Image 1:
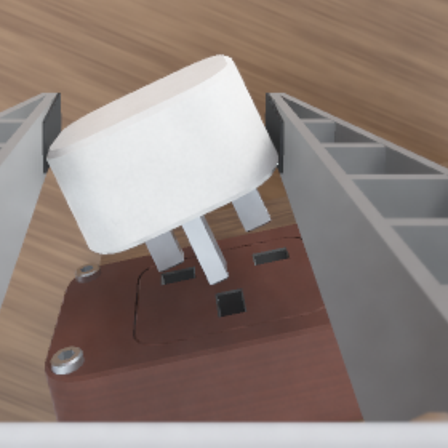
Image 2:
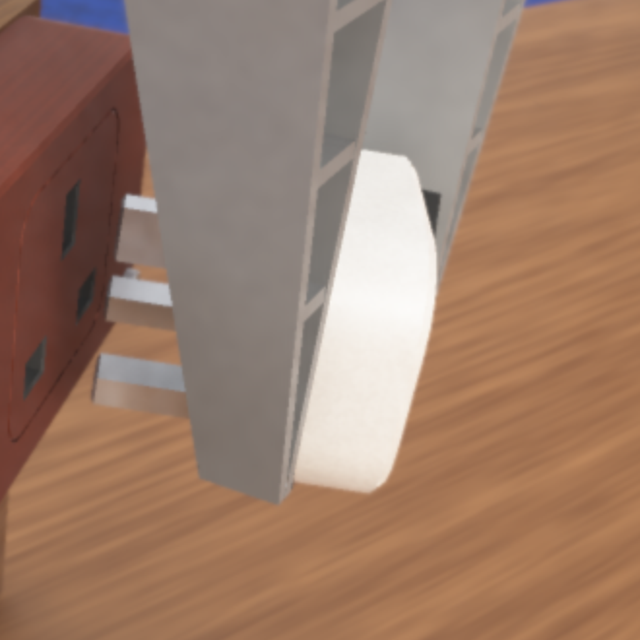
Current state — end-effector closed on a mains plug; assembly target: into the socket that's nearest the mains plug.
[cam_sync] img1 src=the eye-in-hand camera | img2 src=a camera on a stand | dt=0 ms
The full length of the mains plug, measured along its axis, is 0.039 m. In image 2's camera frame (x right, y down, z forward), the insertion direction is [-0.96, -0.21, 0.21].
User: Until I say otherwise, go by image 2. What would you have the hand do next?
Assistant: Swing the mains plug's back end 3° toward the bottom of the picture and 13° to the near side, pivoting on its leading end. Move the mains plug 0.9 mm to the near side. Then guide it straight in.
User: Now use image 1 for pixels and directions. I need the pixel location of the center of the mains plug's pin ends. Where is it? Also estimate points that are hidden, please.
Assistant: (217, 260)
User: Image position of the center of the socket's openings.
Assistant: (227, 285)
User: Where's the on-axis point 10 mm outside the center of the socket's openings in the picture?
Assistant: (217, 242)
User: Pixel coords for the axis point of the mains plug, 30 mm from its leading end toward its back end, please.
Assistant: (158, 137)
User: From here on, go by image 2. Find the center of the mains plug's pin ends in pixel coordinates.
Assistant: (109, 276)
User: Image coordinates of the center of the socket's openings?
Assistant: (66, 269)
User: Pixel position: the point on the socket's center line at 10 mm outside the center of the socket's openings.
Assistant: (137, 285)
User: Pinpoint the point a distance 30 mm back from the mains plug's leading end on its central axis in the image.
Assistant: (327, 310)
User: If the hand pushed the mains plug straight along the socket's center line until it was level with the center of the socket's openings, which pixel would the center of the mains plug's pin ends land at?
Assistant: (68, 267)
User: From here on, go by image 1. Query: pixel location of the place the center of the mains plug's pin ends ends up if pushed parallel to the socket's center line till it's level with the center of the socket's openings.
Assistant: (223, 286)
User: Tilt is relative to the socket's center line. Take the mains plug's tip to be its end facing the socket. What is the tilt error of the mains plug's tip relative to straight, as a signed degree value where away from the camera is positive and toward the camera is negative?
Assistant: -4°
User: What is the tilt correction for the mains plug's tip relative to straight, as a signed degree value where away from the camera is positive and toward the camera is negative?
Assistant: +4°
